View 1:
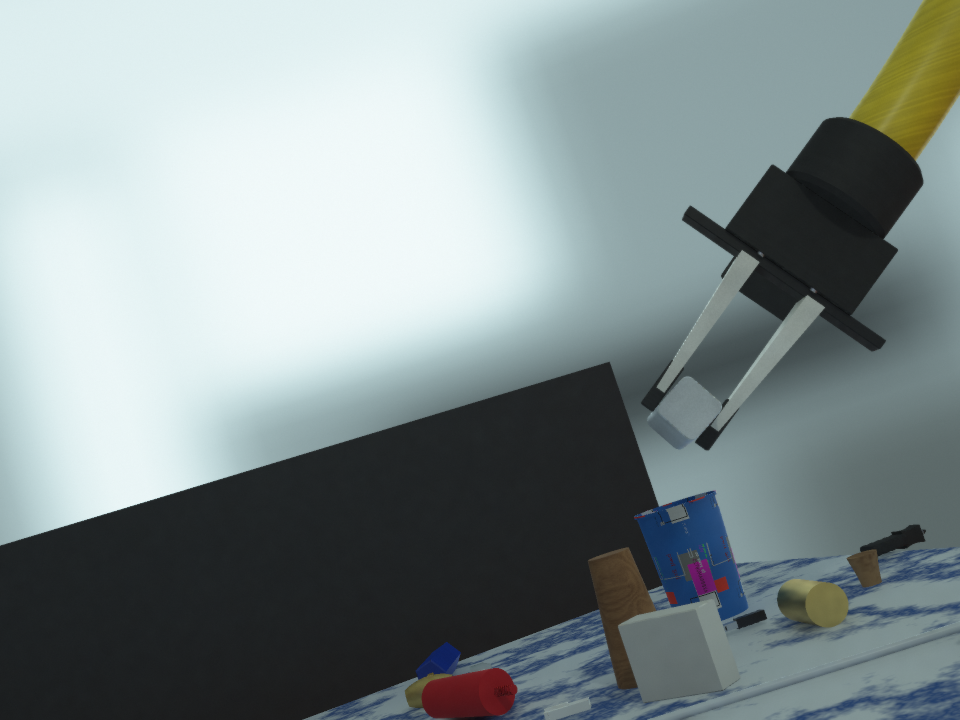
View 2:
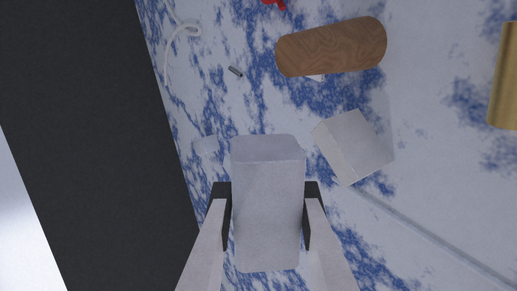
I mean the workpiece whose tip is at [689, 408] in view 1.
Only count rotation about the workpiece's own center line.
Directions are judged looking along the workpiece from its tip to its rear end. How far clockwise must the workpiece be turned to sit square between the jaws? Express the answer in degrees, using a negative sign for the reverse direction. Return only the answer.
-6
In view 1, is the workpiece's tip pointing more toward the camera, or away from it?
Toward
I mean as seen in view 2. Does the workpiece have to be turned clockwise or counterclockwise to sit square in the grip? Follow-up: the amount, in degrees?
6 degrees clockwise
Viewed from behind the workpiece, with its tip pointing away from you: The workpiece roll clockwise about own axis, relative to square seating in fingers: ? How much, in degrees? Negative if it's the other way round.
-6
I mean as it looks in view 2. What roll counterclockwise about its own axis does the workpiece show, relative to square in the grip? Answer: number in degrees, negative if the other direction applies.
6
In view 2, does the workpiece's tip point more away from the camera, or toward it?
Away
